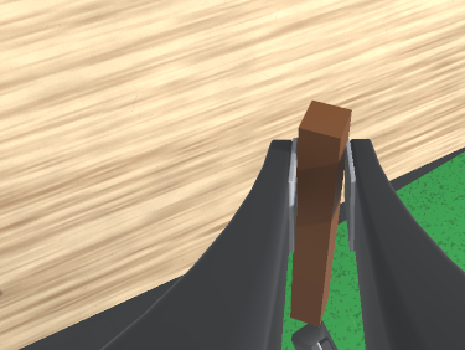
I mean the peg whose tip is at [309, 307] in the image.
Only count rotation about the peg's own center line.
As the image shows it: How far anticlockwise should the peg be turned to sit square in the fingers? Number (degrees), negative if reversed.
18

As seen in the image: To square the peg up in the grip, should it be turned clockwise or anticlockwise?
Anticlockwise
